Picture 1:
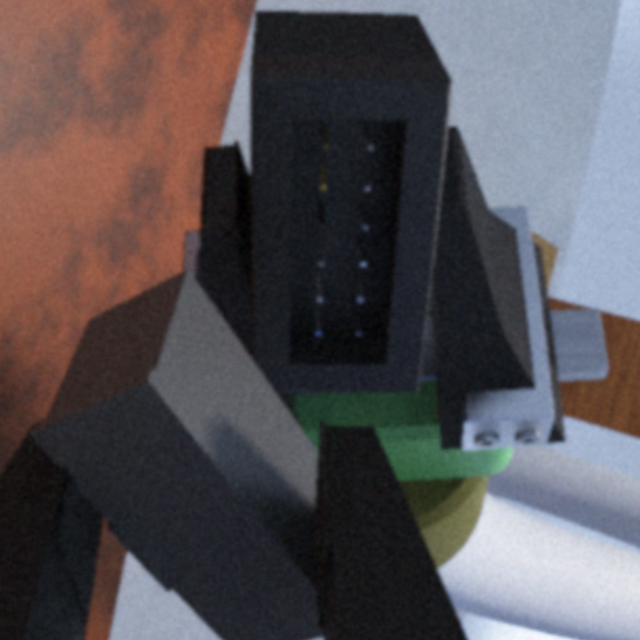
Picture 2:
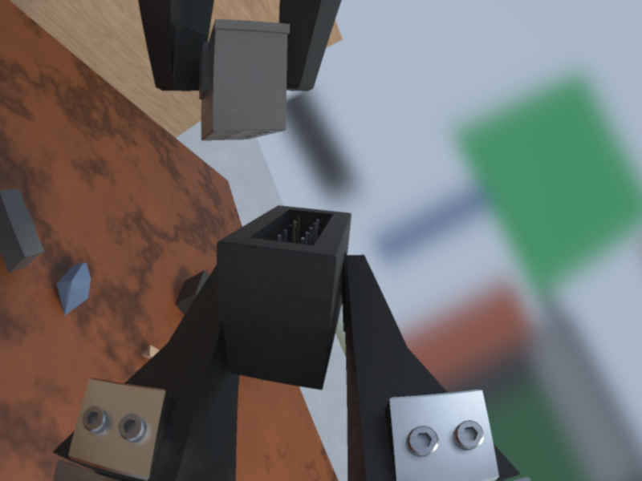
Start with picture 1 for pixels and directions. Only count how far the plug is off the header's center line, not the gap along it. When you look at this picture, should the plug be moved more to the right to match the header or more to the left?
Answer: right
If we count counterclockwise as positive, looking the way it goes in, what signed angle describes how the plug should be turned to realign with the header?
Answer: -31°
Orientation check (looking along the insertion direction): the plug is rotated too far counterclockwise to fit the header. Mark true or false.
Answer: True
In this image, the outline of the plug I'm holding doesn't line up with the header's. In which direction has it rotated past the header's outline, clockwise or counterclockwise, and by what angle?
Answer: Counterclockwise, 31°.
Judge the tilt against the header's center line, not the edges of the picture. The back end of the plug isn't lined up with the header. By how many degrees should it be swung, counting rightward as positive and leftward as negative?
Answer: +4°
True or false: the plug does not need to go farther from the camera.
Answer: True
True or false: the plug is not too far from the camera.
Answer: False
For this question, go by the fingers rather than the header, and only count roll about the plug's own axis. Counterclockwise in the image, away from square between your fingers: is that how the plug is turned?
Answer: Yes
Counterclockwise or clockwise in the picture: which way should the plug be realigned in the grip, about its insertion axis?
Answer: clockwise
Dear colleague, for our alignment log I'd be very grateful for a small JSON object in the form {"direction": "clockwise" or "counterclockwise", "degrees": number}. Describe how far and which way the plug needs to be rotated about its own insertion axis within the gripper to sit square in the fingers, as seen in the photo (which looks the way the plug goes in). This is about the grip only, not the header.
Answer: {"direction": "clockwise", "degrees": 31}
